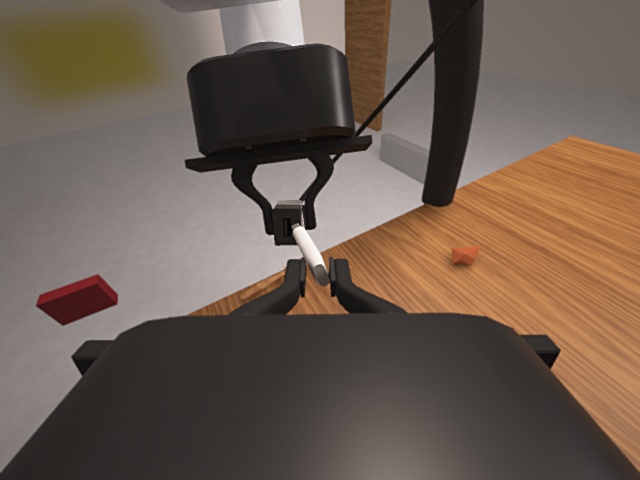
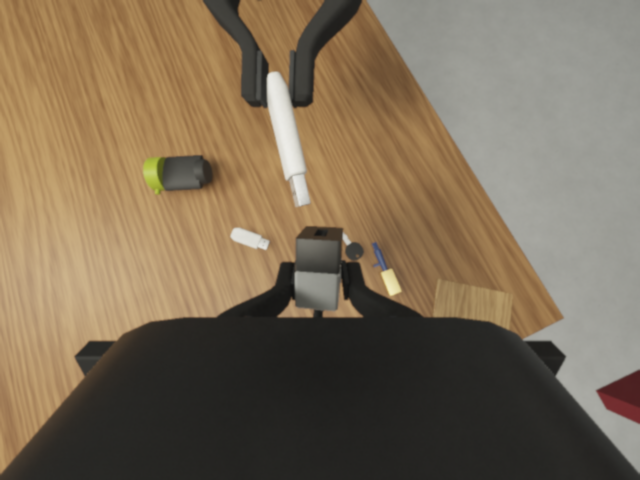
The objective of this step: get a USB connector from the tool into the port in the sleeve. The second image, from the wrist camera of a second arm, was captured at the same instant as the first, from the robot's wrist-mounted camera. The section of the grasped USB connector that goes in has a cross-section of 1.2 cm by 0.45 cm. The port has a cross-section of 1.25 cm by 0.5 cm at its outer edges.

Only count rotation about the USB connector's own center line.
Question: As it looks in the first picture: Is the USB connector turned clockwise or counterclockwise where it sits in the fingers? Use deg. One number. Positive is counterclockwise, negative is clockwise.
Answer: 20

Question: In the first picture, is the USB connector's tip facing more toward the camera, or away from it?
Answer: away

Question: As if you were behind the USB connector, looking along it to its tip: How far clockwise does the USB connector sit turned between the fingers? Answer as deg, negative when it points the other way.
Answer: -20

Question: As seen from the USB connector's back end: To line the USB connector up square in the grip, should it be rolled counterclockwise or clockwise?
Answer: clockwise
